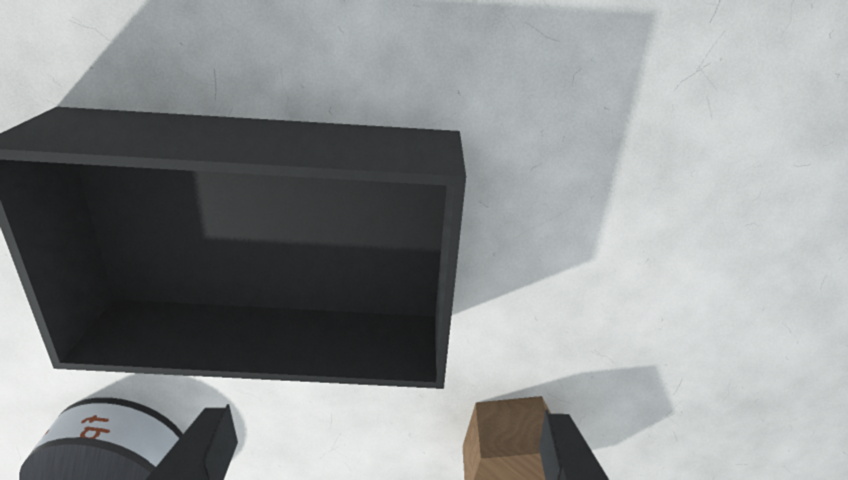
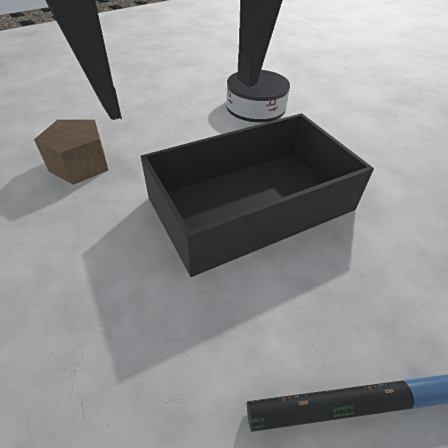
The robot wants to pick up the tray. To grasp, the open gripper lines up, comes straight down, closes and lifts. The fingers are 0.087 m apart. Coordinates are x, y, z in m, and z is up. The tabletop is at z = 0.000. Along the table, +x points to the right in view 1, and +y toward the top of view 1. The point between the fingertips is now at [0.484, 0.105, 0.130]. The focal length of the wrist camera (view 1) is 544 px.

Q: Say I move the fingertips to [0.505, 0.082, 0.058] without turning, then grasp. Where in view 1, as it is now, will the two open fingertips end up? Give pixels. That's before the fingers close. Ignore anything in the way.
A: [347, 326] and [554, 330]

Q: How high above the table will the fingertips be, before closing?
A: 0.058 m

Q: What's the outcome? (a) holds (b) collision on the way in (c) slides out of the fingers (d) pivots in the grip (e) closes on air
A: e
